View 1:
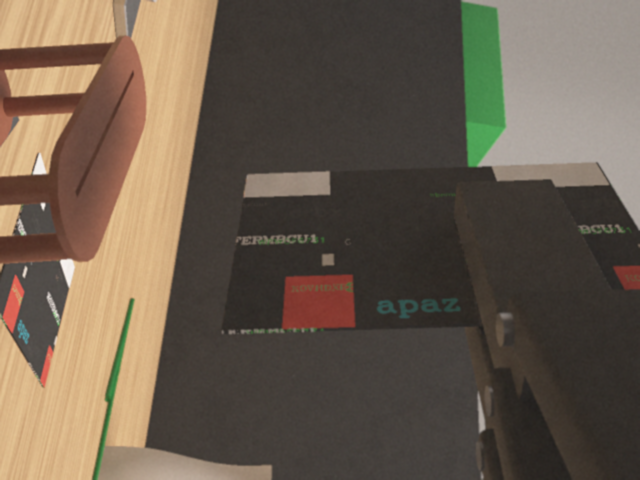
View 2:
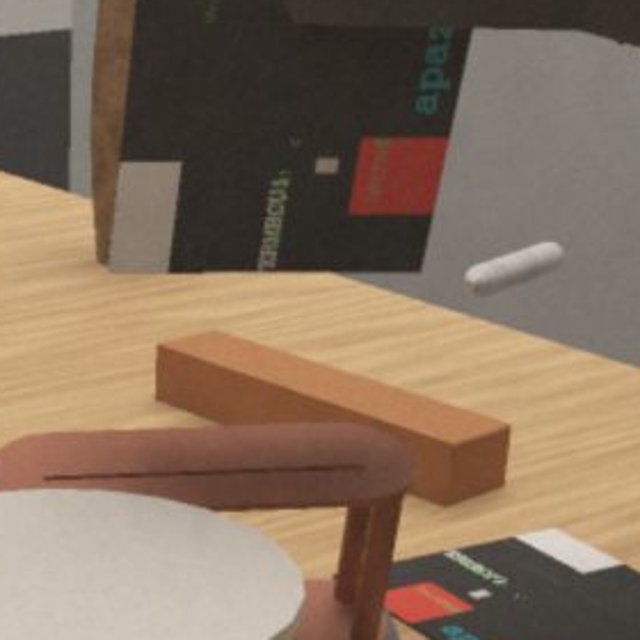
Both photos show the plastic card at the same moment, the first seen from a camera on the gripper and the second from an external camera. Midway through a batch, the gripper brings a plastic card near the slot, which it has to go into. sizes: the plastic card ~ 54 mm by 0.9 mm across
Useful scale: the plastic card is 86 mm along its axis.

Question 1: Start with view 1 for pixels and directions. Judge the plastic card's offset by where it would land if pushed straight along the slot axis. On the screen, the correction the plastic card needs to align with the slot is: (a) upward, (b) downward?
(a) upward
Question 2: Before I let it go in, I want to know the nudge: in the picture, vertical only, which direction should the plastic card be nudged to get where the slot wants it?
Up
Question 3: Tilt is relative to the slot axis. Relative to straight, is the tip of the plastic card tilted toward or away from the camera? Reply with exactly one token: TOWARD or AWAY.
AWAY
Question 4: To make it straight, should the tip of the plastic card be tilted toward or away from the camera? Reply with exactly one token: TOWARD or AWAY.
TOWARD
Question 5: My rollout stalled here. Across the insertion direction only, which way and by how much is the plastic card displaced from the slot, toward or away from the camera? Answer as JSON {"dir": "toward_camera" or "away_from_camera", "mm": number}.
{"dir": "away_from_camera", "mm": 2}
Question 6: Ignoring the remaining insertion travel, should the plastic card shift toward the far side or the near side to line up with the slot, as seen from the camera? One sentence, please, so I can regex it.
It should shift toward the near side.
